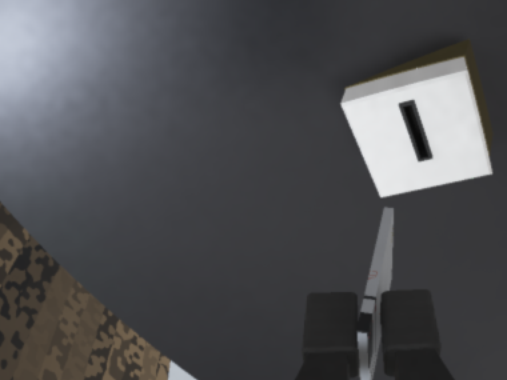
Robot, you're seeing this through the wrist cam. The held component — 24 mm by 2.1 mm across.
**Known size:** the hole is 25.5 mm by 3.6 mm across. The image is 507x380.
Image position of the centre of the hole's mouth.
(416,132)

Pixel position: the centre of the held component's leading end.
(388,244)

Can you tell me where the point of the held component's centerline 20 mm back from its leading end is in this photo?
(374,314)

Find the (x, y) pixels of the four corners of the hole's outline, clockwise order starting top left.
(402,106), (411,104), (428,156), (420,158)

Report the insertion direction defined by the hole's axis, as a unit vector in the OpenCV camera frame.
[0.12, -0.63, 0.77]

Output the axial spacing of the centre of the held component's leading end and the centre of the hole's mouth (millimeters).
81.4 mm

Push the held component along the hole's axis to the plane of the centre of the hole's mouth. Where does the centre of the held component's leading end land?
(402,95)

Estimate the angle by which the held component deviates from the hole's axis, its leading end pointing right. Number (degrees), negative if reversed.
4

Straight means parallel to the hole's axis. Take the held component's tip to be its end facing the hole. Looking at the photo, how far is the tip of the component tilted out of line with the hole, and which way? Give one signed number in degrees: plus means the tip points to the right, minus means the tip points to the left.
4°

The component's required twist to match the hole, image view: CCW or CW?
CCW

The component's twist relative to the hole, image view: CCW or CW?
CW

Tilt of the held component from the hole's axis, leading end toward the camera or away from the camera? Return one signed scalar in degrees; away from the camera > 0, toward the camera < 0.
-2

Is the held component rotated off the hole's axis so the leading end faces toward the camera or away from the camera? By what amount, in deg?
Toward, 2°

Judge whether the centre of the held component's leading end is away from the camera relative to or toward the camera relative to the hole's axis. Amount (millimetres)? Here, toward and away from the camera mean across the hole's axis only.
Toward, 16.3 mm

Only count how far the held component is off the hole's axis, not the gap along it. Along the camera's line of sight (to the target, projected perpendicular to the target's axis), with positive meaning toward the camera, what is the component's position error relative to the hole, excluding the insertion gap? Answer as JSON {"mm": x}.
{"mm": 16.3}
